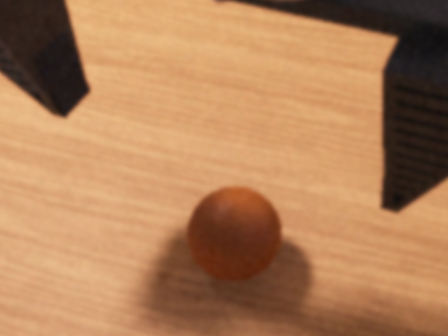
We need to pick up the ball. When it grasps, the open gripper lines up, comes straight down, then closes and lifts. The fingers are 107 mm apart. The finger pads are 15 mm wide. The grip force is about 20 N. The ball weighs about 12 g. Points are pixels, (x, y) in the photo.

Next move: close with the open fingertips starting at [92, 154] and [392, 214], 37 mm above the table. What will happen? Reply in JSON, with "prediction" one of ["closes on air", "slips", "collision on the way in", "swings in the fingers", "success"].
{"prediction": "closes on air"}
